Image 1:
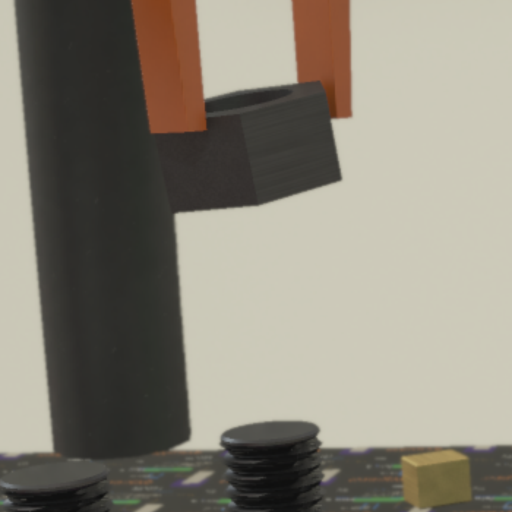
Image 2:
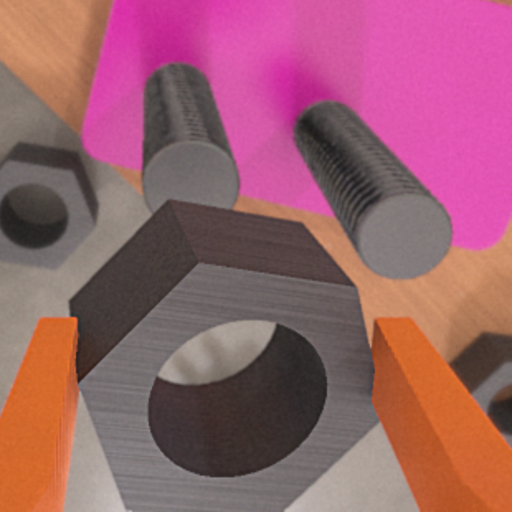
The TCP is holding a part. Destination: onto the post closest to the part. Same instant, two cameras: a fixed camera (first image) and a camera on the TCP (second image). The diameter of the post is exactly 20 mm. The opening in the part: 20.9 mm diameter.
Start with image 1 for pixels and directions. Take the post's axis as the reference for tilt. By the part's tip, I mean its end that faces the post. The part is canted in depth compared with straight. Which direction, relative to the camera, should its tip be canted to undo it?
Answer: Toward the camera
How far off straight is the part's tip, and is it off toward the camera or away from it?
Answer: 6°, away from the camera
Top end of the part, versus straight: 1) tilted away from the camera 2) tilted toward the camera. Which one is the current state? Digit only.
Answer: 2
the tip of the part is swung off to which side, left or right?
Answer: right
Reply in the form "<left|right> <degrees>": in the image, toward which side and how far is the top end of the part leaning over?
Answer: left 7
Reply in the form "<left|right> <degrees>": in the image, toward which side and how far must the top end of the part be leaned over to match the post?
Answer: right 7
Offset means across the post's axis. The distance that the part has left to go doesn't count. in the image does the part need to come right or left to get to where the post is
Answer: left
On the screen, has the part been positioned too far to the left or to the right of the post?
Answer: It has been positioned too far to the right.
